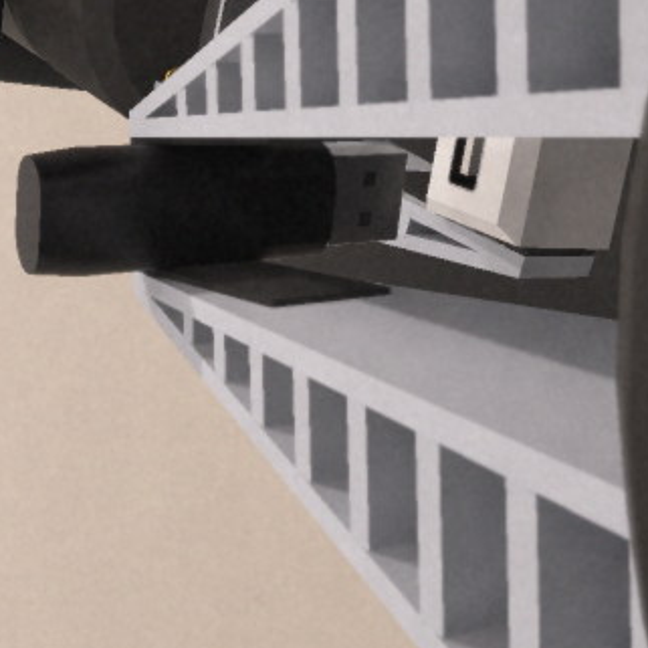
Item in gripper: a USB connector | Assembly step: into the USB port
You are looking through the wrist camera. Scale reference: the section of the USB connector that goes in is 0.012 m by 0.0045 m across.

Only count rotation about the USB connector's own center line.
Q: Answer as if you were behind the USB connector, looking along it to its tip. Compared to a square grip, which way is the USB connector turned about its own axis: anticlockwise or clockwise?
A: Clockwise
